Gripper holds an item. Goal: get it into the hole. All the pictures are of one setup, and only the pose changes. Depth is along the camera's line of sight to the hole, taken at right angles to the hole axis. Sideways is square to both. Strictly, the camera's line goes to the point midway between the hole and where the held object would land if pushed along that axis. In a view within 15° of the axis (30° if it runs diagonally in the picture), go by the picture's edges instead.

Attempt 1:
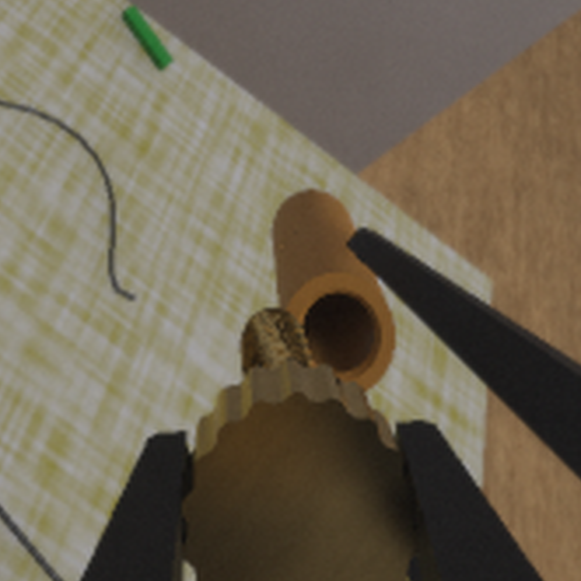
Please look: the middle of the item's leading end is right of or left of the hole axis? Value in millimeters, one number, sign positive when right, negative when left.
-10
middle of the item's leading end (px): (273, 342)

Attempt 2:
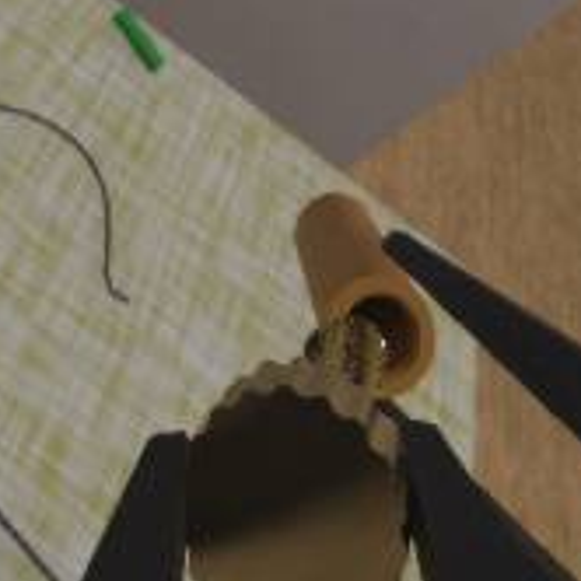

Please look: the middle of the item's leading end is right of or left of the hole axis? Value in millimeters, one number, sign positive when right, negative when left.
-4
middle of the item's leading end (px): (354, 350)
